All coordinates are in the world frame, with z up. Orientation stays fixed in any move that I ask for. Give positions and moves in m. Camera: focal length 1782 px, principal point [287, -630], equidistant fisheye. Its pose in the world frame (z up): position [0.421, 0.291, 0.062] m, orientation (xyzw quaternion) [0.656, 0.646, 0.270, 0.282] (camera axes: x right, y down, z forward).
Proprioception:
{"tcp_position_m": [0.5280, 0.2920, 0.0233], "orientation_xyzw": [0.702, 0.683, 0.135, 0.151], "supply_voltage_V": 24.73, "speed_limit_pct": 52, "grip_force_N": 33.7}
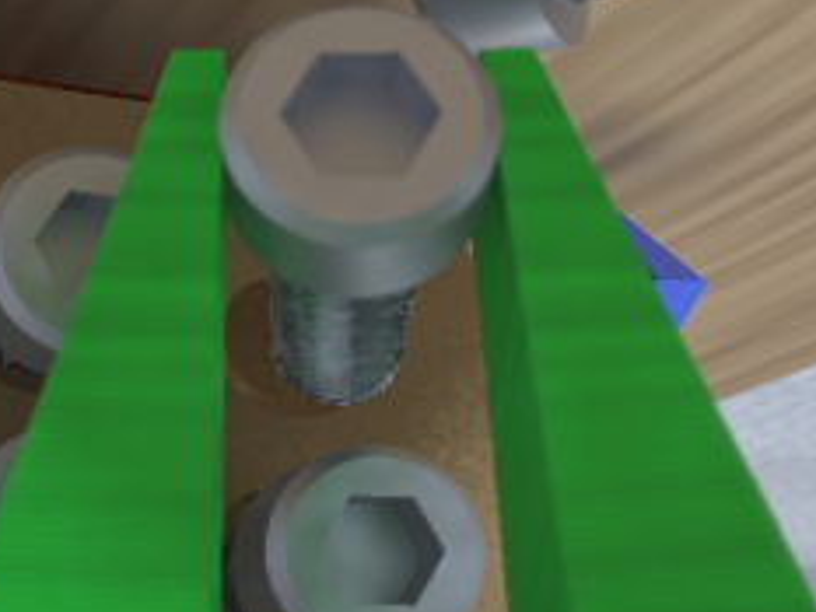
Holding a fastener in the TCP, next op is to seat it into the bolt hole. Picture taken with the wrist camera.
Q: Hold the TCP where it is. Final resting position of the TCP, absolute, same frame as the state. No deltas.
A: [0.5280, 0.2920, 0.0233]
